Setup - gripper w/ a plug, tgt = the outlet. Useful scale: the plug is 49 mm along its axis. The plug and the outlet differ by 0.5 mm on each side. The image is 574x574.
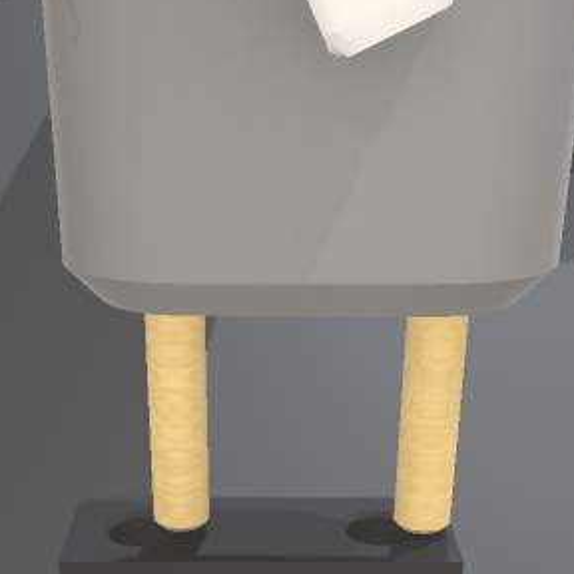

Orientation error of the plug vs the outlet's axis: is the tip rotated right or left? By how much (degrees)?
0 deg
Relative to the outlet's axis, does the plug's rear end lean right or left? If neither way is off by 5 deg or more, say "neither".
neither
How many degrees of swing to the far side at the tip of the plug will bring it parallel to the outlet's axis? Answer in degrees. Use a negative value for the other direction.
3
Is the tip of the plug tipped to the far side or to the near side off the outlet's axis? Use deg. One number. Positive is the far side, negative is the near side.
-3
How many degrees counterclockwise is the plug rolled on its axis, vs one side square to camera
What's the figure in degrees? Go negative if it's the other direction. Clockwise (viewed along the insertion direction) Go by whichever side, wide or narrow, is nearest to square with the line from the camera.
1
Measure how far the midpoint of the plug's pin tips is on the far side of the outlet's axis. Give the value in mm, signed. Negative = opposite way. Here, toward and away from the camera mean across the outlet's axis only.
0
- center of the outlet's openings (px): [260, 527]
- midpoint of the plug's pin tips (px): [301, 523]
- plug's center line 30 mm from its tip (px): [310, 110]
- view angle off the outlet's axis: 63 deg
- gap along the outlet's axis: 0 mm
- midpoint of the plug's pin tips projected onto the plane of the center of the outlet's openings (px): [300, 529]
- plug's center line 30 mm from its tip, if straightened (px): [309, 111]
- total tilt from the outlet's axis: 3 deg
